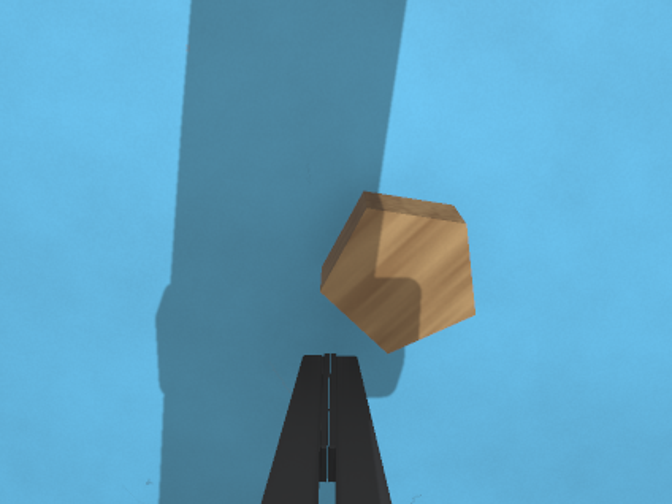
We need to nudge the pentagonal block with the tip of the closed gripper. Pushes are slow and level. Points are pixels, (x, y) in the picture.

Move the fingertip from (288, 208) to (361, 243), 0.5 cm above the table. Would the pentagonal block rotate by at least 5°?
No
